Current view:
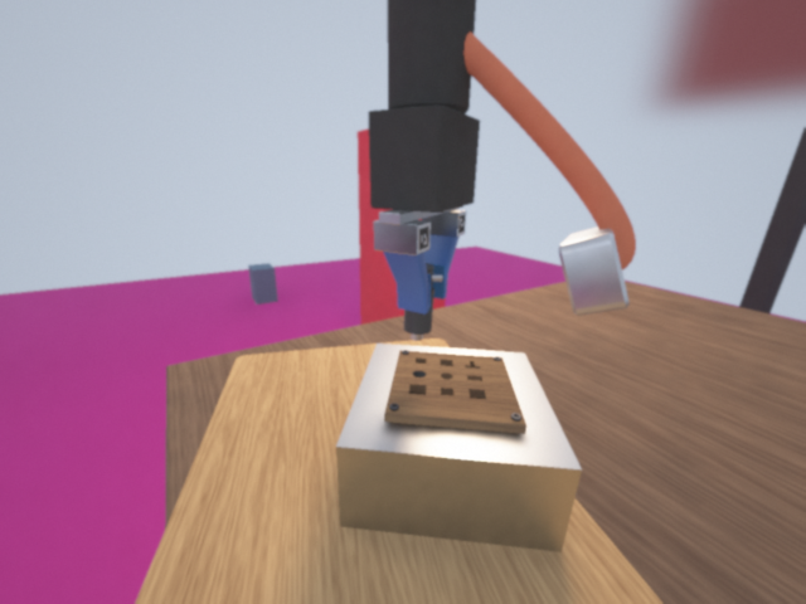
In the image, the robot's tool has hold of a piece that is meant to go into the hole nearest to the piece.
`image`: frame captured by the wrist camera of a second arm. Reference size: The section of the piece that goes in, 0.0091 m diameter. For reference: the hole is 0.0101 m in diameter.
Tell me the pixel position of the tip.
[416, 338]
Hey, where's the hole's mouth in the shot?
[419, 374]
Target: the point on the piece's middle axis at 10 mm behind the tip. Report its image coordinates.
[417, 325]
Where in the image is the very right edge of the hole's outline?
[426, 374]
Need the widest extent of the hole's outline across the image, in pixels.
13
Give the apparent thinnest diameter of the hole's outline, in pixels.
7
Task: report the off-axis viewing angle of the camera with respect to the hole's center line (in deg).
59
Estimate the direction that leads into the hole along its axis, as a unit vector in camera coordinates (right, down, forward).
[-0.02, 0.94, 0.33]
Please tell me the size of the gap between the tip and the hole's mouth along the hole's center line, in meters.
0.027
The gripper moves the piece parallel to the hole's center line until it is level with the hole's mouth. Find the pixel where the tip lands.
[415, 371]
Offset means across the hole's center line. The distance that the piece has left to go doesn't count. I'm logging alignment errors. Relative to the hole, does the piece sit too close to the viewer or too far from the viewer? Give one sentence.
It sits too far from the viewer.
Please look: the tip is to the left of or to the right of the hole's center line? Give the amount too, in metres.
0.003 m left
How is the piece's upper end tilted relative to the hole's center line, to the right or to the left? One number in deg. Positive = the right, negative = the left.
1
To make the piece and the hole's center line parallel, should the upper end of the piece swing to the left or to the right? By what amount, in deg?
1° left
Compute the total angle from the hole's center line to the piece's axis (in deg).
2
